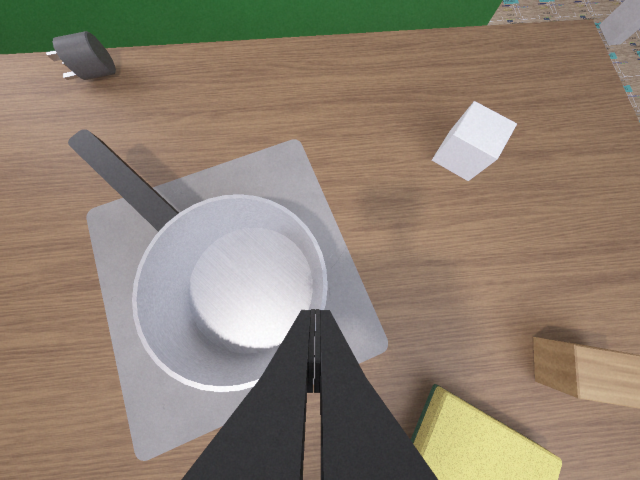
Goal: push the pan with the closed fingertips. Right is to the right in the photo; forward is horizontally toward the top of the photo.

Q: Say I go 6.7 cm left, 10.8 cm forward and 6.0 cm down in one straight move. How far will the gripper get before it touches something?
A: All the way
